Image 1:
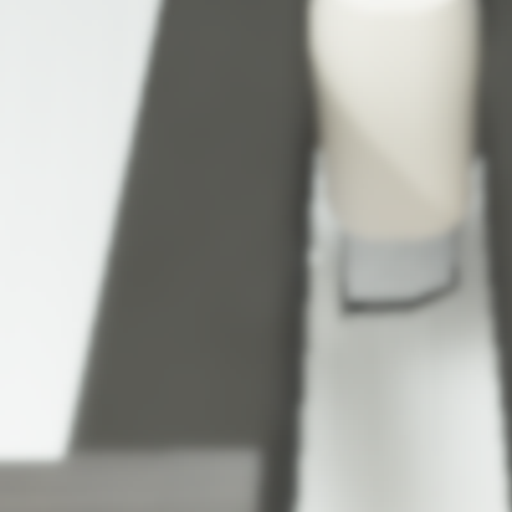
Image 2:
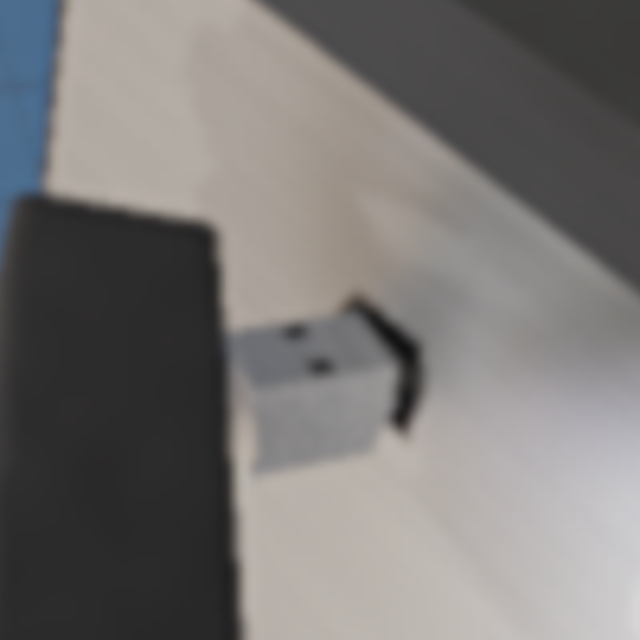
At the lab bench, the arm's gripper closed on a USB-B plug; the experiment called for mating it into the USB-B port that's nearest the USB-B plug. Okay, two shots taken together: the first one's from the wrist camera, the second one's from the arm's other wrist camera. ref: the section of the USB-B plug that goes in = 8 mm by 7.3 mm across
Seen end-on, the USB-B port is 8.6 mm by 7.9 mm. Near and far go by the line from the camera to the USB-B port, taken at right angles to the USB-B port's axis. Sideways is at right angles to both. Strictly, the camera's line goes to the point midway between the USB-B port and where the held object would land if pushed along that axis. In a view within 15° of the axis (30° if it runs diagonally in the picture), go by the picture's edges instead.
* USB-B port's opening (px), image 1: [397, 248]
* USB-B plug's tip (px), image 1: [399, 250]
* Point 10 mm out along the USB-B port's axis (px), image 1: [379, 205]
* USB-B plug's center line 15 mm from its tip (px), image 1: [397, 130]
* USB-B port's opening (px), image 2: [376, 361]
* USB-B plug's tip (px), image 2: [363, 376]
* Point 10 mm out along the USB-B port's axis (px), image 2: [268, 418]
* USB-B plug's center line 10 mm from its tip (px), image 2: [237, 397]
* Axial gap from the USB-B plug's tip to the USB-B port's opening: 2.1 mm
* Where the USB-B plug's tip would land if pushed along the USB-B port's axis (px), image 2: [385, 364]
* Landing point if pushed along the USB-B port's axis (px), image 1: [402, 258]

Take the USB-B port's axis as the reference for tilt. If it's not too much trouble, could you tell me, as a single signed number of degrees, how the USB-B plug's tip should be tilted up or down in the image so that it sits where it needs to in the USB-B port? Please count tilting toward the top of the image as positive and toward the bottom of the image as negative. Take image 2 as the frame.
+15°

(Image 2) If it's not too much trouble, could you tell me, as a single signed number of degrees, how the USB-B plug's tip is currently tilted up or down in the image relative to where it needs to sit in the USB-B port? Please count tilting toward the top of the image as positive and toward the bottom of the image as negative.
-15°

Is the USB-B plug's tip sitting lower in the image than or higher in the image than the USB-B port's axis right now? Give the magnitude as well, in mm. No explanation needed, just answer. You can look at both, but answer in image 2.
0.5 mm lower

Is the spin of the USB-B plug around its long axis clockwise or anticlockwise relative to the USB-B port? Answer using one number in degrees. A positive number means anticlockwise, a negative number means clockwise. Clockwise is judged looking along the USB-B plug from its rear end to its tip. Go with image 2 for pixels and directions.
-1

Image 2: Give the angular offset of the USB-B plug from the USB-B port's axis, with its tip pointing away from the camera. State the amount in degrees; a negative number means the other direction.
-1
